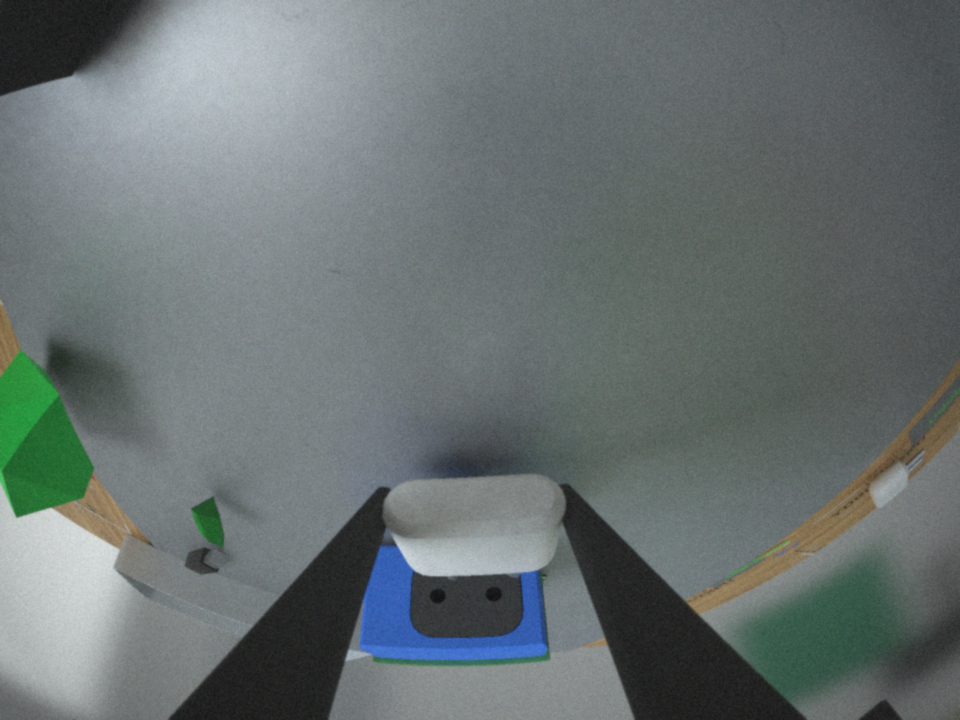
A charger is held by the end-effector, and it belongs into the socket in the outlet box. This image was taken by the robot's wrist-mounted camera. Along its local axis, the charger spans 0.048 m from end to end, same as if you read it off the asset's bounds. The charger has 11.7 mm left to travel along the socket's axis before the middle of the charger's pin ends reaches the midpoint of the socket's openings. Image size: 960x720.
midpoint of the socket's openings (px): [465, 595]
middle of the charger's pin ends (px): [484, 573]
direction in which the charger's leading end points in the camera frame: [0.06, 0.77, 0.63]
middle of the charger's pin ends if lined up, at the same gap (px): [460, 585]
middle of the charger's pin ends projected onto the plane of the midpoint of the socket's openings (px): [487, 584]
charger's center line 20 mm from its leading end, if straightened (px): [477, 550]
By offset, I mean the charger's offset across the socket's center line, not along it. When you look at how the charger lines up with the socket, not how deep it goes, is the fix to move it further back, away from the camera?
No
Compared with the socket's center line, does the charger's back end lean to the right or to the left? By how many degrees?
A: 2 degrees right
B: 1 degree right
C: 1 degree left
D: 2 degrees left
A
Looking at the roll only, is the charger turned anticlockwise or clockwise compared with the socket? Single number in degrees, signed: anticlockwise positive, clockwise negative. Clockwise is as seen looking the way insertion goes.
0
